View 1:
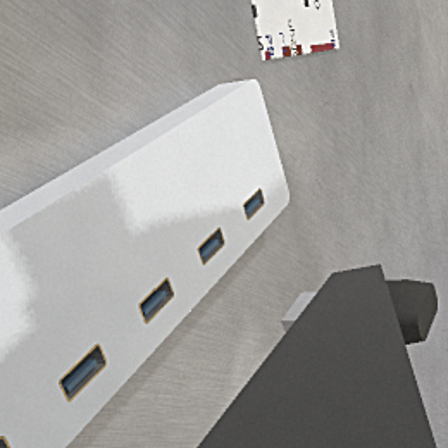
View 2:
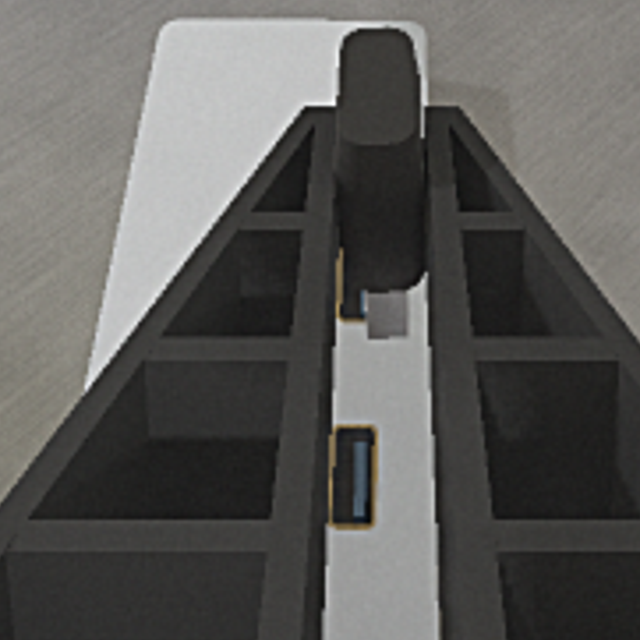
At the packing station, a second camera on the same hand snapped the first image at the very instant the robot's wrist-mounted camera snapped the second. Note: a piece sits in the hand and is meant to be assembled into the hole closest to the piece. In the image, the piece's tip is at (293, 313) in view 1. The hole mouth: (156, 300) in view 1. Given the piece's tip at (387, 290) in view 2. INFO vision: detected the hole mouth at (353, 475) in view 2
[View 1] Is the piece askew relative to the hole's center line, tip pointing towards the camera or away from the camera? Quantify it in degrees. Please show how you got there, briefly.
If it were straight, the piece would be seen about 63° from end-on
It's seen about 60° from end-on
Its rear end leans 63 - 60 = 3° towards the camera, so its tip points away from the camera
=> away, 3°
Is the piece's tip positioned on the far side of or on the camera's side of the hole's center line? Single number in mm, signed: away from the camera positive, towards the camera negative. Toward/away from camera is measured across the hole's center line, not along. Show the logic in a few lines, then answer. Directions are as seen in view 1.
View 1: tip at (293, 313), hole at (156, 300)
View 2: tip at (387, 290), hole at (353, 475)
Let g be the gap along the axis, d the offset away from view 1's camera, and s the offset downward in view 1
s ≈ 3.8 mm
In view 1 it looks 31.2 mm out along the axis: 0.79 g + 0.62 d - 0.01 s = 31.2
In view 2 it looks 4.3 mm across the axis (right is positive): 0.59 d + 0.81 s = 4.3
Solving: g = 37.9 mm, d = 2.1 mm
=> 2.1
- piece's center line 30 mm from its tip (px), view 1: (412, 311)
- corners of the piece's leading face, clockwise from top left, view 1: (300, 292), (305, 307), (285, 336), (280, 320)
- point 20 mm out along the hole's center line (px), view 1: (223, 298)
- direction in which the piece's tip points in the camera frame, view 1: [-0.91, 0.08, 0.40]
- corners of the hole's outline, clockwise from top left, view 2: (334, 427), (374, 428), (372, 525), (330, 525)
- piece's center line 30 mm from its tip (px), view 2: (378, 108)
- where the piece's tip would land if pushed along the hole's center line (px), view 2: (386, 478)
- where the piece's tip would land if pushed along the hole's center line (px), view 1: (161, 314)
